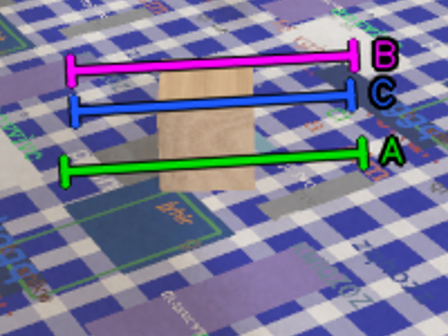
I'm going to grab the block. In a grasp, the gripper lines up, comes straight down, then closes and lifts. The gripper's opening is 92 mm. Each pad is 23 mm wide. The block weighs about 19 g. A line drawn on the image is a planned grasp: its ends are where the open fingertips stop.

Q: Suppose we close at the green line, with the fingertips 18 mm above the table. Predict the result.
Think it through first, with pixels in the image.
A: Open fingertips: [64, 171] and [362, 153]
Way in: clear.
The fingers overlap it by 12 mm from their tips.
They meet a corner or a slope.
That's too steep for friction to hold.
Answer: It slips out as the fingers close.
